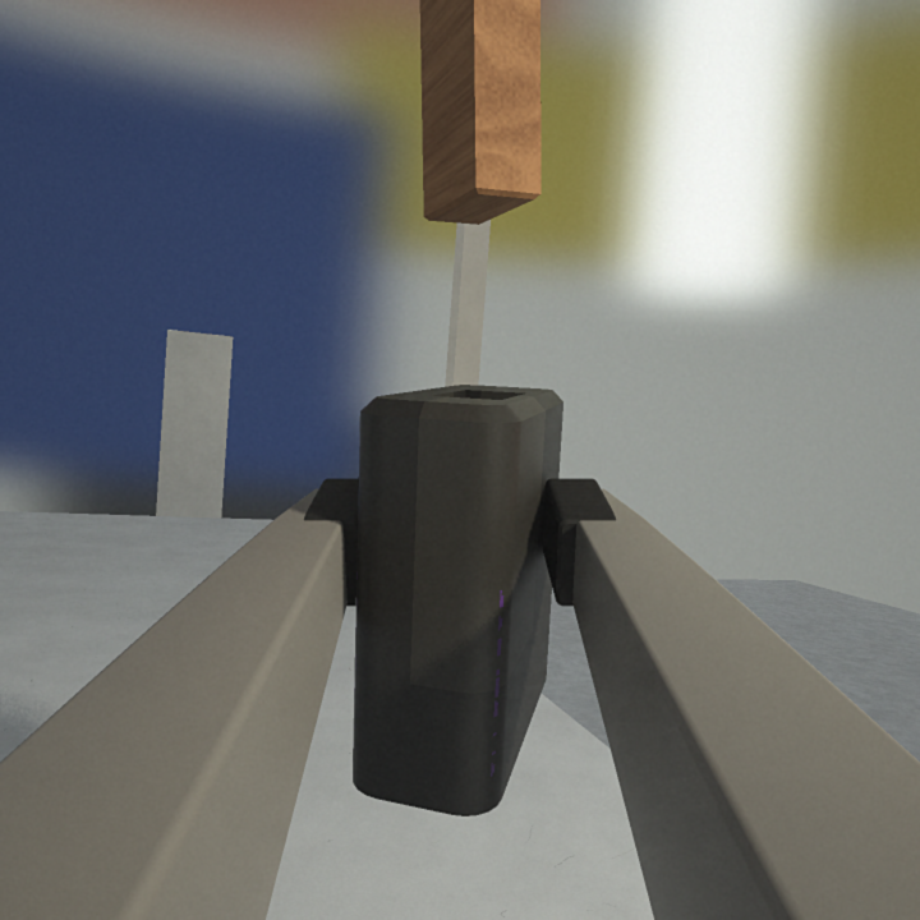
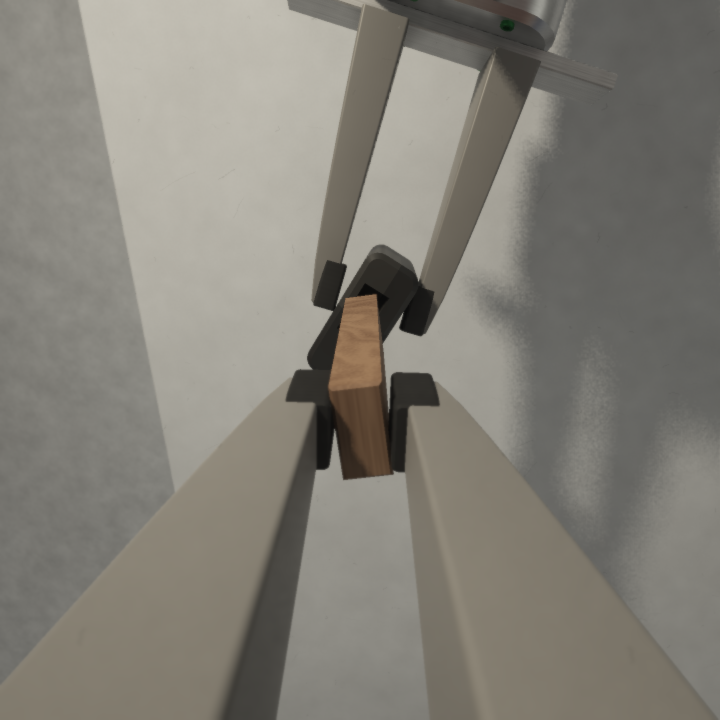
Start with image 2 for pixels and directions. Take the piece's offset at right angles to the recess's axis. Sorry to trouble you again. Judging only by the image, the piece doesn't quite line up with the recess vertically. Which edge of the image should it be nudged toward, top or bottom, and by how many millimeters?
Bottom, 1 mm
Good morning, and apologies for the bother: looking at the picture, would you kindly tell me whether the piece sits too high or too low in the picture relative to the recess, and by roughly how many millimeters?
Too high, by 1 mm
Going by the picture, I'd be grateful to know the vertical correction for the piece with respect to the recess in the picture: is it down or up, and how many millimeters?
Down, 1 mm
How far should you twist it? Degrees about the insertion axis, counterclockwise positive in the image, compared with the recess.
-39
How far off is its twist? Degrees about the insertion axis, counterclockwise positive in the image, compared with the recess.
+39
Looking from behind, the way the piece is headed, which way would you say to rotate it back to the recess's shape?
Clockwise.
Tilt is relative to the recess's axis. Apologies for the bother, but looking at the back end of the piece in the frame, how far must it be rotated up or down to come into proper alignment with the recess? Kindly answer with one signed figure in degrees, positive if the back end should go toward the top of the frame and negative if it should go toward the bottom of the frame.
+3°
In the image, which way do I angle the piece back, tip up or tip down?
Tip down
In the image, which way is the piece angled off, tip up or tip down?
Tip up
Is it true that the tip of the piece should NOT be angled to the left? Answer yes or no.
yes
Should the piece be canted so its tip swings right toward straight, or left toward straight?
Right
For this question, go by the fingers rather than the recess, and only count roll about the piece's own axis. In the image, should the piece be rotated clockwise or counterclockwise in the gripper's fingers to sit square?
clockwise
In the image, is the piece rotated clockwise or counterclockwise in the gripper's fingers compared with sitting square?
counterclockwise
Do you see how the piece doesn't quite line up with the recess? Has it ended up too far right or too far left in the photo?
It's ended up too far right.
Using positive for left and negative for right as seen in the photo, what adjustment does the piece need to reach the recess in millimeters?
+2 mm
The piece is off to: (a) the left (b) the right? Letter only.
b
